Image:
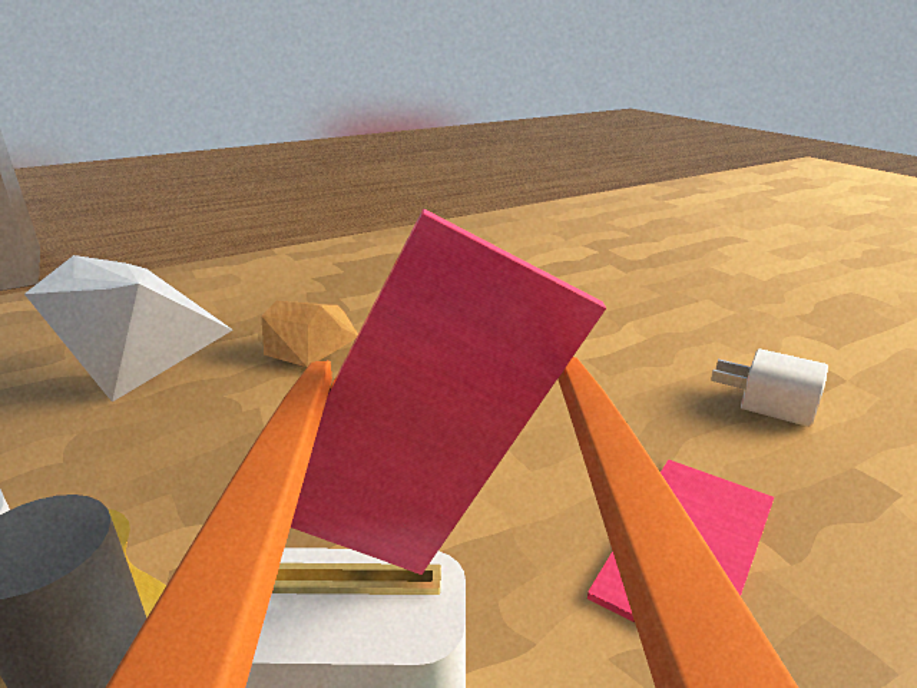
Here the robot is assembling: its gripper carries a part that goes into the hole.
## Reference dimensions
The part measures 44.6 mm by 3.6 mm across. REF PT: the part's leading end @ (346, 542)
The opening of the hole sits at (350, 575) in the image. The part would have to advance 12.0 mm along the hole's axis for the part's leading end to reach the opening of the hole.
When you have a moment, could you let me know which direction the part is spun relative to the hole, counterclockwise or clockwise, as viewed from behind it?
Counterclockwise
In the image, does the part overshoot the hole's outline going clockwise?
No.
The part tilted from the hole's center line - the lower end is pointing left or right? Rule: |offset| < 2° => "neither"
left
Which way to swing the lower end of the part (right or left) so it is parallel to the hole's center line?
right
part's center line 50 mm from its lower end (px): (433, 399)
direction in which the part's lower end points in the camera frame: [-0.48, 0.79, 0.38]
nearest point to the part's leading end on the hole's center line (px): (346, 543)
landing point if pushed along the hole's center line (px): (350, 575)
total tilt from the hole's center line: 29°
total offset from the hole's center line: 0 mm
